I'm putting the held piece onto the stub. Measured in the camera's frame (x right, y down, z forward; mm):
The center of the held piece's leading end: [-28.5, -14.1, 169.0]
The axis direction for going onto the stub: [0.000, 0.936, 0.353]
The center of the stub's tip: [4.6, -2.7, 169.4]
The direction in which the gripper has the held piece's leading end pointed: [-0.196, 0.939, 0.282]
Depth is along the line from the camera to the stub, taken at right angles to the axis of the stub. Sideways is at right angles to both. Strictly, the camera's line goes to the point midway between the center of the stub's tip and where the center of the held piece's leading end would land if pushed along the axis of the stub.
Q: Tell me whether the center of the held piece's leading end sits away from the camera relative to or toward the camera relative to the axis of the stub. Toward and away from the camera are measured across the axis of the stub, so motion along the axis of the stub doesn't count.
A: away
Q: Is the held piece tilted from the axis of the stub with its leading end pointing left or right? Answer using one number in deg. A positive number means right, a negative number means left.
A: -12
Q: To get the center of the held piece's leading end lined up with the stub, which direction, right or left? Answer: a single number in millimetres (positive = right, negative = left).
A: +32.7
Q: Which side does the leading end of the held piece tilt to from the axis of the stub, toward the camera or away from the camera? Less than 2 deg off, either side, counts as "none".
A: toward
